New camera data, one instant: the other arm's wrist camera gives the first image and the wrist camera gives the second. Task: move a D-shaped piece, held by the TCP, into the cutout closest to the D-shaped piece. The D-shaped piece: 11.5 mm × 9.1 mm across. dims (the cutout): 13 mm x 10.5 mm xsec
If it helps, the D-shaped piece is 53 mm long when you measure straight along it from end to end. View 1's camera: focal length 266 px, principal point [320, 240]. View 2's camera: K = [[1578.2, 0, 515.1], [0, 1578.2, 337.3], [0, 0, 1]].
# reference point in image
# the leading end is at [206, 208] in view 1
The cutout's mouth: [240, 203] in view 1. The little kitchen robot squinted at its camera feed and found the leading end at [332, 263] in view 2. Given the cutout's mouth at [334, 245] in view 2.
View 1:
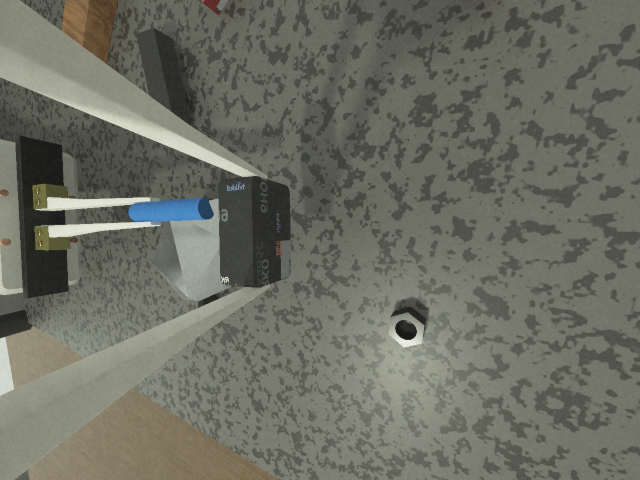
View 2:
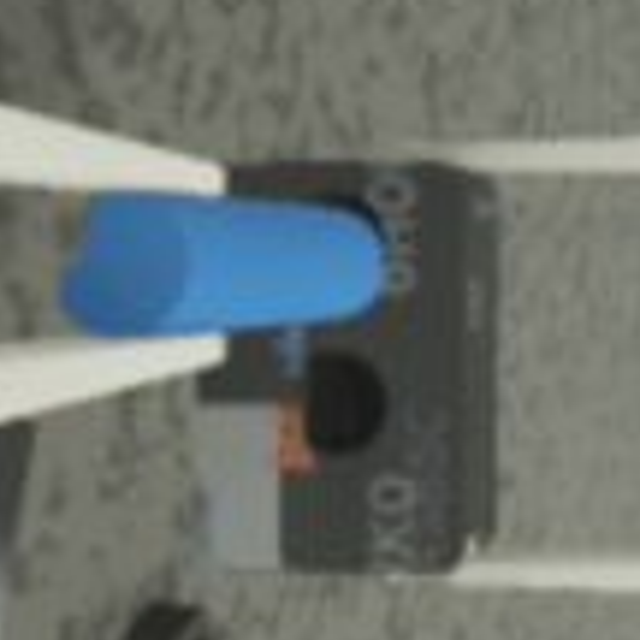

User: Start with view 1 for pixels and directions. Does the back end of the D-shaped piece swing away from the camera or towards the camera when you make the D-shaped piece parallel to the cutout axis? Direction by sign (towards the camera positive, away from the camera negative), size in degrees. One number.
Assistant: 0

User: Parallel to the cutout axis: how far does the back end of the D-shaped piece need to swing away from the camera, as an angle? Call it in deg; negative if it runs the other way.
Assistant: 0

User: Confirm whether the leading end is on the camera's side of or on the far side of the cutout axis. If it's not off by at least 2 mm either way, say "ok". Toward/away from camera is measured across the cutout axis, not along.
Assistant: Camera's side

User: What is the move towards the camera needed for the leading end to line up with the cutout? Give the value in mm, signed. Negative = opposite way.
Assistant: -5

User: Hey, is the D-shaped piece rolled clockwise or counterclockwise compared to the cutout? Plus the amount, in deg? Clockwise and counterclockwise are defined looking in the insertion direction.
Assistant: 27° clockwise
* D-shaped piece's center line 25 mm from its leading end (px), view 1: [172, 210]
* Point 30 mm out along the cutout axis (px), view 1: [196, 206]
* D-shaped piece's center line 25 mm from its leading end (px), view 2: [249, 263]
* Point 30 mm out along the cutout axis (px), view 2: [244, 242]
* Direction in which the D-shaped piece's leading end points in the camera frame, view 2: [0.19, -0.05, 0.98]
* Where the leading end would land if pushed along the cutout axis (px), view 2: [377, 263]
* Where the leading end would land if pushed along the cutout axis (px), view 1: [233, 207]

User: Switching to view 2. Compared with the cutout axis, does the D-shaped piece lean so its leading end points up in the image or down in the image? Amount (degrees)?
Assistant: 0°
